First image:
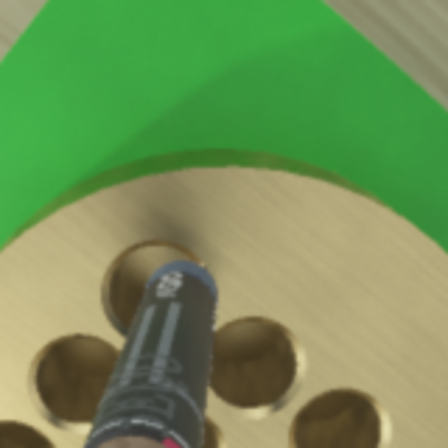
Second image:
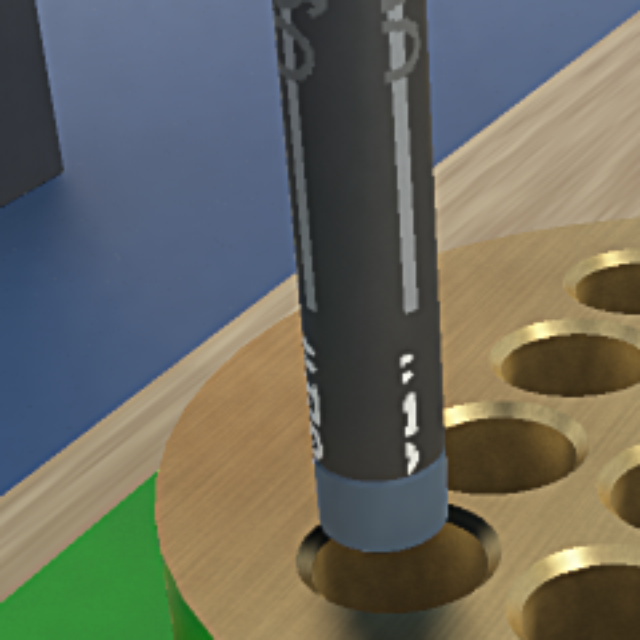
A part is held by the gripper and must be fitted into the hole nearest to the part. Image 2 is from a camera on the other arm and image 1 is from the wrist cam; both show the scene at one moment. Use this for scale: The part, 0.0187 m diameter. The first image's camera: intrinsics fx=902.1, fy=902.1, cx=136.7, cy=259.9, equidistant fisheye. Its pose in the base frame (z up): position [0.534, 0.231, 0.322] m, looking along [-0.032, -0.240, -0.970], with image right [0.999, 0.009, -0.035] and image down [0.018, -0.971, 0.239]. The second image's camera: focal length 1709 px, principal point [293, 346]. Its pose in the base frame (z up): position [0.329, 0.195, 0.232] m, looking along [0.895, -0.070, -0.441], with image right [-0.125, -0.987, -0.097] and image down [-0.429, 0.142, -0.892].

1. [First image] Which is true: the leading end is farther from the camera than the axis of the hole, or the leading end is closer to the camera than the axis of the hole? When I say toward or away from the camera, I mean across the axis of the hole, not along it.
closer

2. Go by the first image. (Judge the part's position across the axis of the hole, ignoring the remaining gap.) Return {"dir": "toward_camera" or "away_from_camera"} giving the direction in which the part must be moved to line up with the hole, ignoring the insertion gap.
{"dir": "away_from_camera"}

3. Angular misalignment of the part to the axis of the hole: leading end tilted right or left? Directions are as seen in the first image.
right

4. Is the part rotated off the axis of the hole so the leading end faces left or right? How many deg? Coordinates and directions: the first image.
5° right
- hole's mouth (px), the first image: [156, 294]
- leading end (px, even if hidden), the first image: [182, 294]
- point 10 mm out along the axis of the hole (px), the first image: [156, 306]
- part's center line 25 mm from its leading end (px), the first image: [174, 325]
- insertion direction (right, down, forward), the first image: [0.04, -0.24, 0.97]
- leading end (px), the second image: [383, 517]
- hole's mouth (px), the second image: [398, 553]
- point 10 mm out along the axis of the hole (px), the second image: [393, 492]
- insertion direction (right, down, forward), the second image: [0.10, 0.89, 0.44]
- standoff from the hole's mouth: 2.1 mm
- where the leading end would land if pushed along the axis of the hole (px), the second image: [384, 529]
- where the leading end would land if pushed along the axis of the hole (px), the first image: [182, 292]

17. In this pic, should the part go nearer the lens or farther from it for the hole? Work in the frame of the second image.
Nearer

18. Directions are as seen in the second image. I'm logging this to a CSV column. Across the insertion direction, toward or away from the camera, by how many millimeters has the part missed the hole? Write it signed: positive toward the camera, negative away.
-6.4
